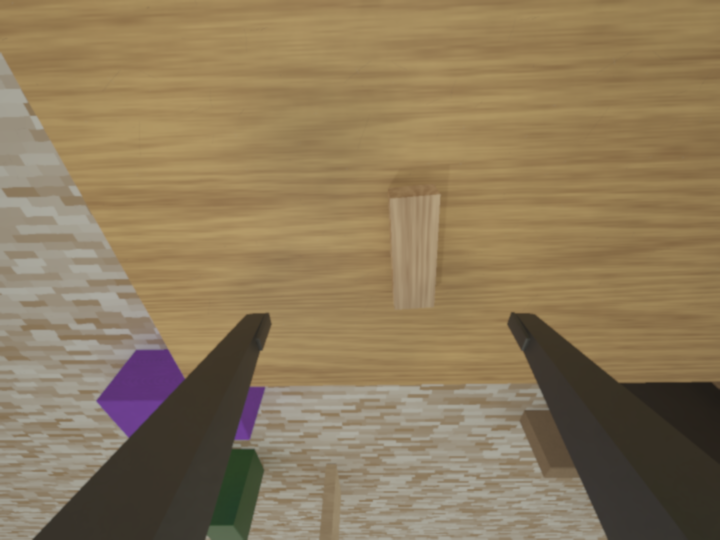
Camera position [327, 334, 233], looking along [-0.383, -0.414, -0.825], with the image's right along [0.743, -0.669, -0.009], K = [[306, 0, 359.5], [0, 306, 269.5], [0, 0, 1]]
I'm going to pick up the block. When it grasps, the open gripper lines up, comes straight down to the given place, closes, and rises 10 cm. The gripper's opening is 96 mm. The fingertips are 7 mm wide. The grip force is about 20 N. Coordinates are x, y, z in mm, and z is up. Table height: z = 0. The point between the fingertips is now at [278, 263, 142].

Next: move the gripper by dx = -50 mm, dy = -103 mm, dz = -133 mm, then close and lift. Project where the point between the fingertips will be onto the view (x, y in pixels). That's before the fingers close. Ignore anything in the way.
[405, 306]

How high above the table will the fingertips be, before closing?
8 mm

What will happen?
The fingers miss it, and close on air.

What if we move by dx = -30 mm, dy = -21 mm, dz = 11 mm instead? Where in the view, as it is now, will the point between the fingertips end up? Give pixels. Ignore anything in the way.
[367, 394]

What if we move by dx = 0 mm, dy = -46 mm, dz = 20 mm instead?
[462, 412]

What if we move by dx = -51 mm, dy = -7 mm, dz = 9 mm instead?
[312, 395]

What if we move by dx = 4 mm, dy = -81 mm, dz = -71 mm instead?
[459, 308]
